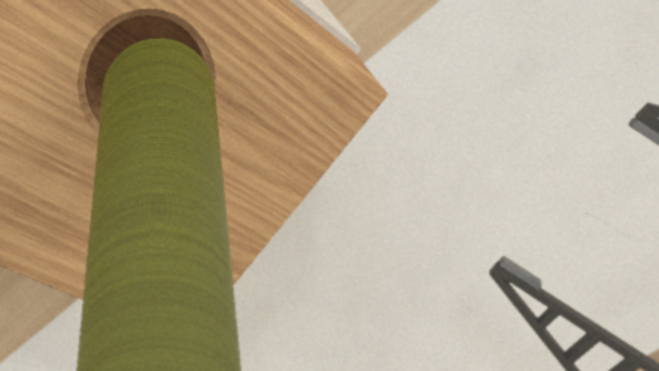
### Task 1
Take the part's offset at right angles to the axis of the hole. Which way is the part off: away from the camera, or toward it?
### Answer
away

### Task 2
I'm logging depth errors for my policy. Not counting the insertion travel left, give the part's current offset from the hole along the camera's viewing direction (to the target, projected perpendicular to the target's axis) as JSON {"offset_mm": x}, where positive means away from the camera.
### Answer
{"offset_mm": 0.8}

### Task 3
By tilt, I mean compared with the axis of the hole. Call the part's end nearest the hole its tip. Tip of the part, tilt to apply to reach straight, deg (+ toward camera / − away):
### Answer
-5°

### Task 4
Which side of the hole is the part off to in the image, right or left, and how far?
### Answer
Right, 2.5 mm

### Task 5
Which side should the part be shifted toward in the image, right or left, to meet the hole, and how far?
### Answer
Left, 2.5 mm

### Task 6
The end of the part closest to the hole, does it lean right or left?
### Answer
It leans right.
